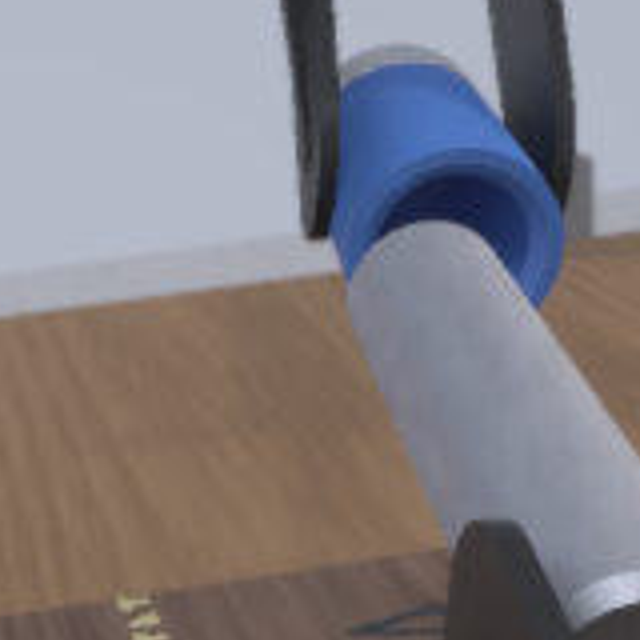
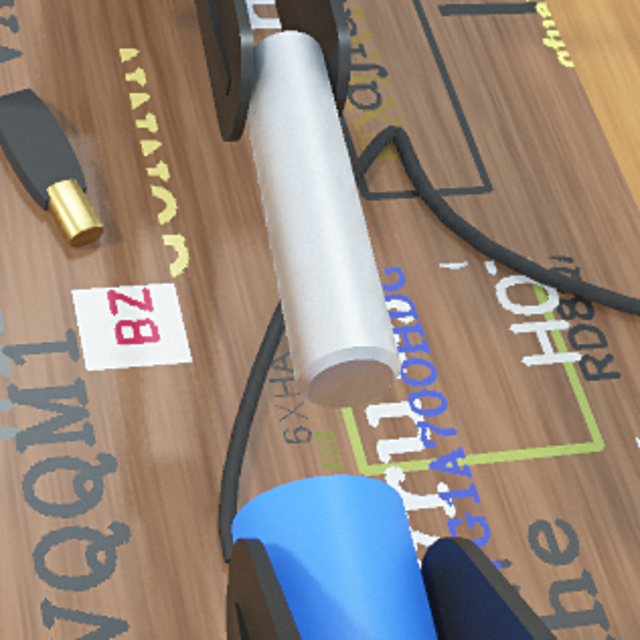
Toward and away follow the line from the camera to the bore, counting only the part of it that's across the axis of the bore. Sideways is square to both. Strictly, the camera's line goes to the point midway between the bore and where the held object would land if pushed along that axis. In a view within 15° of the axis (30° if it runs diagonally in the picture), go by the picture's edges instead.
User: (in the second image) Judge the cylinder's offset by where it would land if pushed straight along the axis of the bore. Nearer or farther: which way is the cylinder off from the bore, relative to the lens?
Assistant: Nearer

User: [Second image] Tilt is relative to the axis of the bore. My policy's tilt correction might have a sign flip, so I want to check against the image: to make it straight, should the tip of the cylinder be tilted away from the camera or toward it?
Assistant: The tip should be tilted toward the camera.

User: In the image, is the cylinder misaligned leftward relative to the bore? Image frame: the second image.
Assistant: No

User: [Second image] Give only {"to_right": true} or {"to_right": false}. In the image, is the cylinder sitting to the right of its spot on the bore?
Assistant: {"to_right": true}
